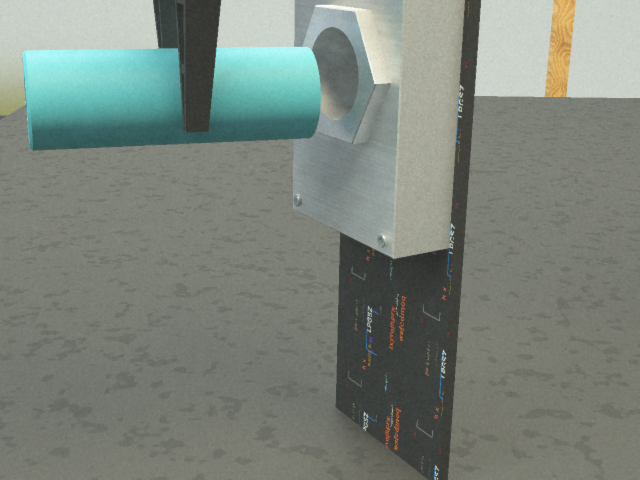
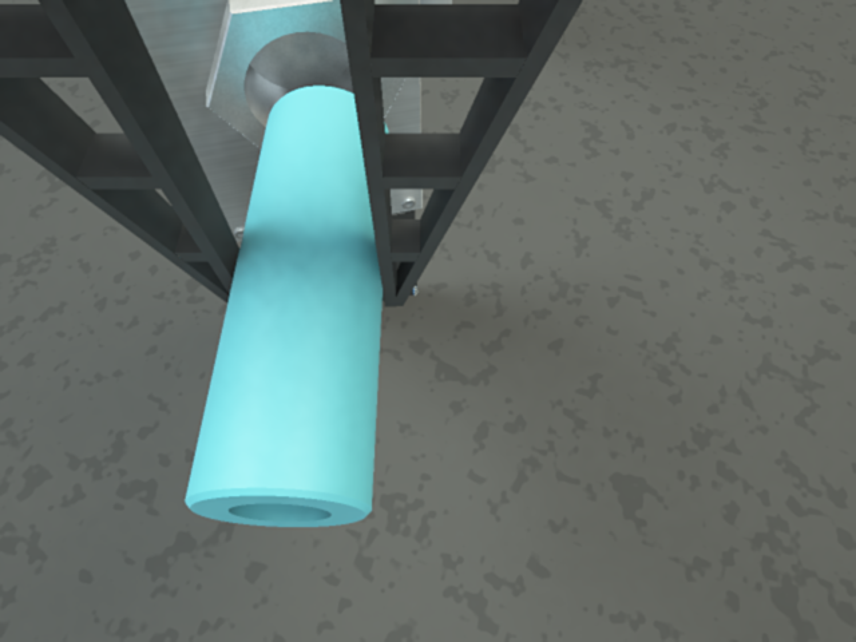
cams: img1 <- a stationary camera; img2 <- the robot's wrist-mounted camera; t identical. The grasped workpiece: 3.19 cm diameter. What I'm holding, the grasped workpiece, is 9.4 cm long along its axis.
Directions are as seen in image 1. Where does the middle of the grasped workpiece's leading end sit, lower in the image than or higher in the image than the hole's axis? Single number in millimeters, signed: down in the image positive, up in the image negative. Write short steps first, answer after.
Tip at [306, 92], hole at [333, 74]
Gap along the axis ≈ 12.5 mm
Pushed straight in, it lands at [336, 90]
Its miss has a component of 16.7 px down in the image
Scale that way ≈ 2.82 px/mm
Offset = 16.7 / 2.82 = 5.9 mm
Answer: 5.9
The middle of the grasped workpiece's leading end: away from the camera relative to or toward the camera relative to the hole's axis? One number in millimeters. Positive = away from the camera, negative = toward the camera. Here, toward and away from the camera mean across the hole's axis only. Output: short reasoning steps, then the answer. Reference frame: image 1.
Image 1: tip at [306, 92], hole at [333, 74]
Image 2: tip at [329, 139], hole at [309, 91]
Let g be the gap along the axis, d the offset away from image 1's camera, and s the offset downward in image 1
s ≈ 5.9 mm
In image 1 it looks 9.7 mm out along the axis: 0.85 g + 0.53 d - 0.01 s = 9.7
In image 2 it looks 2.8 mm across the axis (right is positive): -0.98 d + 0.19 s = 2.8
Solving: g = 12.5 mm, d = -1.7 mm
Answer: -1.7
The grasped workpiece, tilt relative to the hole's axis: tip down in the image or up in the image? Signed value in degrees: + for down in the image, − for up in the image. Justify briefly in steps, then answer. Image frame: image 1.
Tip at [306, 92]
50 mm back along its center line: [164, 97]
If it were straight, that would be at [174, 103]
The difference has a component of 6.7 px up in the image
At about 3.07 px/mm, that's 6.7 / 3.07 = 2.2 mm
Its rear end leans asin(2.2 / 50) = 3° that way, so its tip points down in the image
Answer: 3
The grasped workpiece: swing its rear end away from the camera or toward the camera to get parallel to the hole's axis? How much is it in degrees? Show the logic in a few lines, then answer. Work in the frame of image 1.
If it were straight, the grasped workpiece would be seen about 60° from end-on
It's seen about 73° from end-on
Its rear end leans 73 - 60 = 13° away from the camera, so its tip points toward the camera
Answer: Toward, 13°
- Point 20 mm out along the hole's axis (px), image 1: [284, 77]
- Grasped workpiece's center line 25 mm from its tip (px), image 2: [320, 211]
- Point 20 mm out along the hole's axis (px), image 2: [319, 143]
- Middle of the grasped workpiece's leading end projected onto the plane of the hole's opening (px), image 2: [323, 107]
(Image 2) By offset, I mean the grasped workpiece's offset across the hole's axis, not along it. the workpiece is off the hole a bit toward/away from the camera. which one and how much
away, 5.5 mm
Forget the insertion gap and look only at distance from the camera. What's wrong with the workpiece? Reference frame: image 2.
Too far from the camera.
